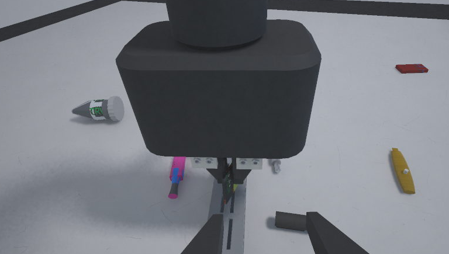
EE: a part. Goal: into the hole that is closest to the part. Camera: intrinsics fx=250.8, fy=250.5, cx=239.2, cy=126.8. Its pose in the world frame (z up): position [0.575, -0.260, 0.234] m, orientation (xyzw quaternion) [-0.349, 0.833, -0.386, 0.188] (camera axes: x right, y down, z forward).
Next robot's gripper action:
Roll the part 22° counterclockwise, as seen from its top. Then push it straight in.
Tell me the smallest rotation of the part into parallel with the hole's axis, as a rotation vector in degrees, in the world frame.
[-1, 1, 0]
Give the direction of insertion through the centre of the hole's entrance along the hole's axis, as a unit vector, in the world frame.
[0.00, 0.00, -1.00]
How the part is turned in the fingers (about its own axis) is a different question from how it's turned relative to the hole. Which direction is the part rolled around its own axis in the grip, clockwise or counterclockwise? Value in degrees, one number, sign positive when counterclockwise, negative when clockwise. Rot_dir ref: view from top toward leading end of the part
-22
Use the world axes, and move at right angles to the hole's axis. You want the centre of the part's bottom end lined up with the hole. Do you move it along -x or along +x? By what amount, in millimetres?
0.1 mm +x
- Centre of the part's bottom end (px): (232, 192)
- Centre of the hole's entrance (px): (232, 199)
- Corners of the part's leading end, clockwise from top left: (237, 181), (239, 182), (226, 204), (224, 203)
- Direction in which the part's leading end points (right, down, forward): [0.03, 0.77, 0.63]
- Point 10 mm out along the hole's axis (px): (231, 192)
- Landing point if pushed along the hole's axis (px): (232, 199)
